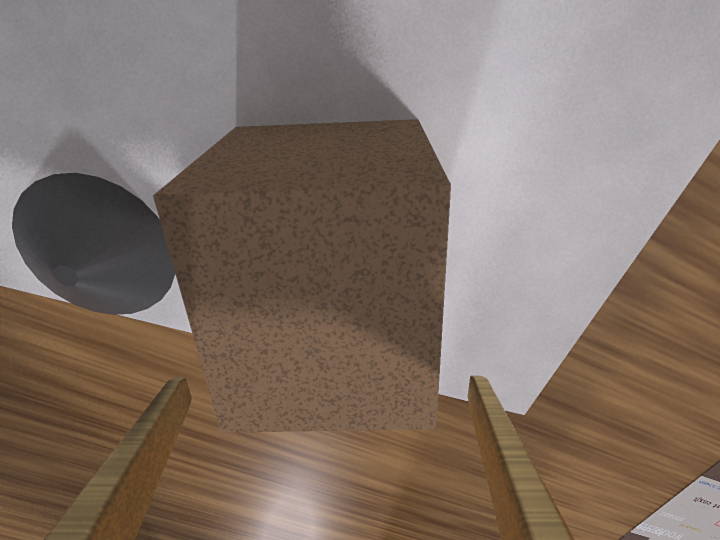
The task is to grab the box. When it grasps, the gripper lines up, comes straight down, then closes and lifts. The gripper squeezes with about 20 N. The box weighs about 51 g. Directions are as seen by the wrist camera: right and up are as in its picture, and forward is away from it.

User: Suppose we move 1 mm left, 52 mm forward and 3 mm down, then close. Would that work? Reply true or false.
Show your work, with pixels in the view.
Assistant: Open fingertips: (243, 357) and (427, 355)
Their height above the table: 19 mm
Way in: clear.
Between the pads: nothing. They close 5 mm to the side of it.
Answer: false
